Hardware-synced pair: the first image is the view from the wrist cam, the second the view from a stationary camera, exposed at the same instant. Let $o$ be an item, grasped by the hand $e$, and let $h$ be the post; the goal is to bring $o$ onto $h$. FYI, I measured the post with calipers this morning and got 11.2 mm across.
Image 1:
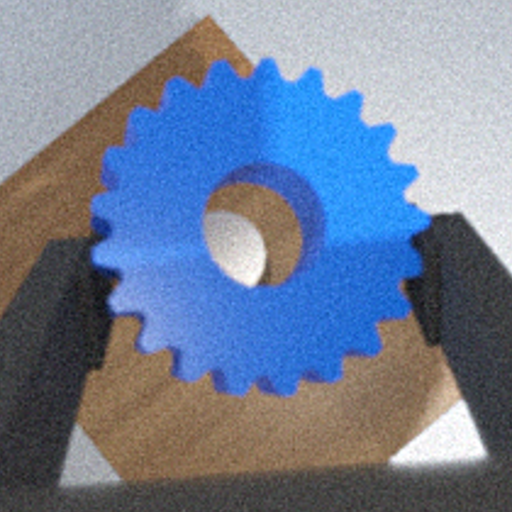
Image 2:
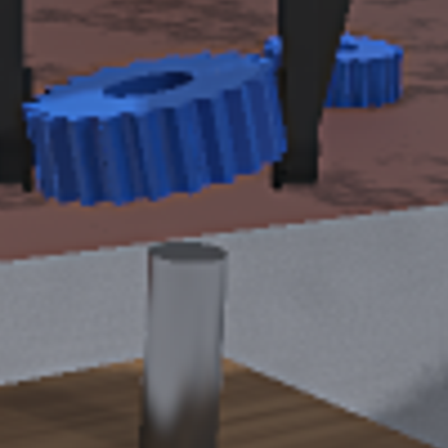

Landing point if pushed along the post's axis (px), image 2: (158, 251)

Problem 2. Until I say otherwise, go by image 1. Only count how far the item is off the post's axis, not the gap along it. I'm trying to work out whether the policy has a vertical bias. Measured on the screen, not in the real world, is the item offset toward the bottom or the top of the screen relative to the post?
Top
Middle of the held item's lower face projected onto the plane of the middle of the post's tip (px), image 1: (252, 250)

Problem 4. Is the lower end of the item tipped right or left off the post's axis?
Left
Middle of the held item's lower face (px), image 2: (163, 167)

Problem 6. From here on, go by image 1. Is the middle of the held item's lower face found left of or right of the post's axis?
Right

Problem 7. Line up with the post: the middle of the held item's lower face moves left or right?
Left
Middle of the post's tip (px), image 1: (220, 255)
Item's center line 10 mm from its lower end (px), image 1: (262, 226)
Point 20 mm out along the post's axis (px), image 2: (195, 114)
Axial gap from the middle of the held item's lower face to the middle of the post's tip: 12 mm
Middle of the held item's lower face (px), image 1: (246, 238)
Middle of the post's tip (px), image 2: (188, 252)

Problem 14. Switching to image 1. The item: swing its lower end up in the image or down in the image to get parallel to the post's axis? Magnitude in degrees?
1° up
